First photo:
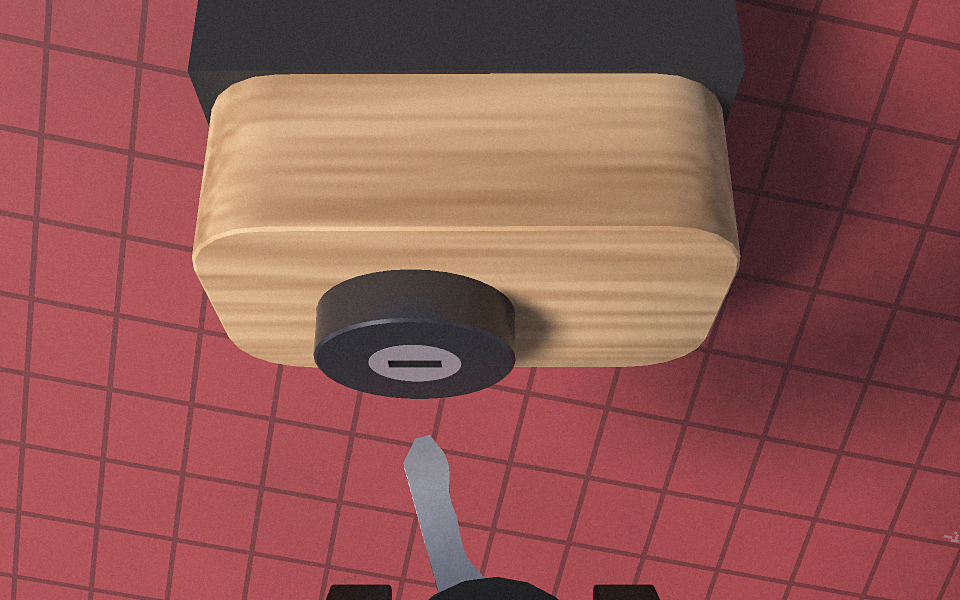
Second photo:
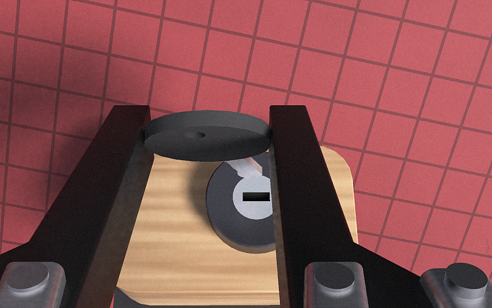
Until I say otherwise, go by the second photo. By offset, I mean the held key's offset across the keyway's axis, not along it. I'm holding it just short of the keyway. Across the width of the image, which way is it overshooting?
To the left.
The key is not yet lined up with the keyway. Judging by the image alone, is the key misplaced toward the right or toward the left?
Toward the left
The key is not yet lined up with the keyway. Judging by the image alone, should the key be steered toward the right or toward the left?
Toward the right
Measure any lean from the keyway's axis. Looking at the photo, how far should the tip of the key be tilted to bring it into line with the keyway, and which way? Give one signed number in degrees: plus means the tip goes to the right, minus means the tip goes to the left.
-15°
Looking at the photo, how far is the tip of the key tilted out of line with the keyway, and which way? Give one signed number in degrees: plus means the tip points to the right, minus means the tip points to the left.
15°
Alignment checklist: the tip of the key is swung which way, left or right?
right
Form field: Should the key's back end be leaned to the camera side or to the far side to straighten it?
The back end should be leaned 9° to the far side.
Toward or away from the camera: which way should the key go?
Toward the camera
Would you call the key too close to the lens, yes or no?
No
